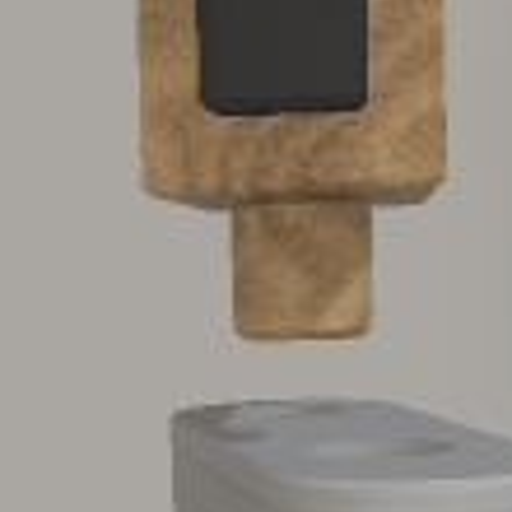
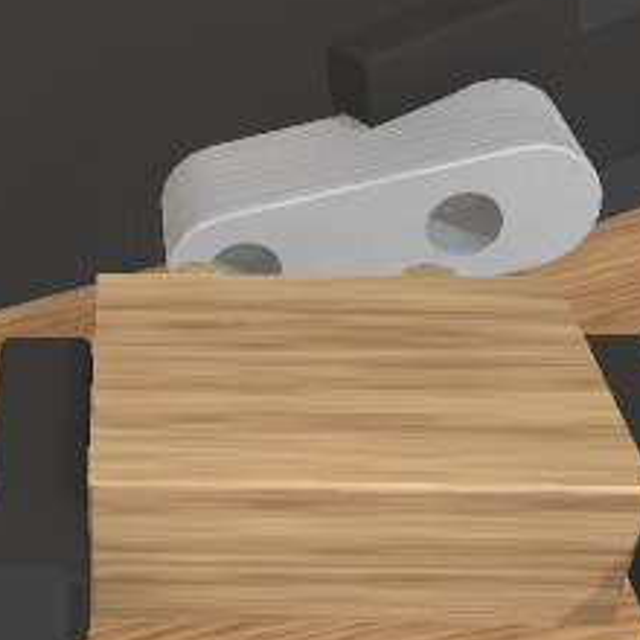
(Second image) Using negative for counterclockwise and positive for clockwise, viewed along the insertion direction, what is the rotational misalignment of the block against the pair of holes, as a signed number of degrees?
+15°

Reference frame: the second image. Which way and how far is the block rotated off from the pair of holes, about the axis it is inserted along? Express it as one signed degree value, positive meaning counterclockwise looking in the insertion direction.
-15°

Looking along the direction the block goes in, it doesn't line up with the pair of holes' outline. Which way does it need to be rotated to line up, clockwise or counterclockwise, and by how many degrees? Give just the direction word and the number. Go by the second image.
counterclockwise 15

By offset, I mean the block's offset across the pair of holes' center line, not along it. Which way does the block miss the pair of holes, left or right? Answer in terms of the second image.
left

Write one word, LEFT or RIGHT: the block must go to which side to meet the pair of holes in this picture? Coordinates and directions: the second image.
RIGHT
